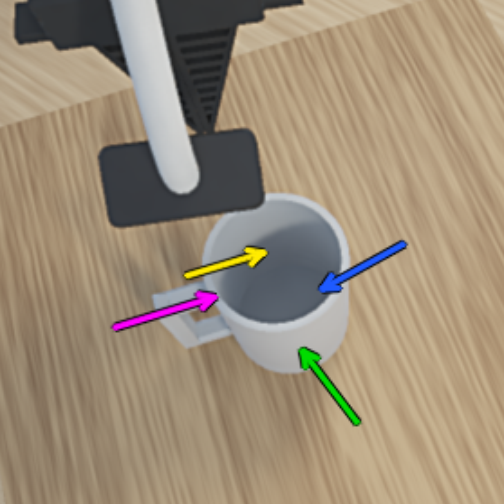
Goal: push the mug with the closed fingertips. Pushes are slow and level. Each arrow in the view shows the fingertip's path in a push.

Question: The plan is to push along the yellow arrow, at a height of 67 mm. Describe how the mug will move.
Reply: It slides, and turns clockwise by about 30° (seen from above).
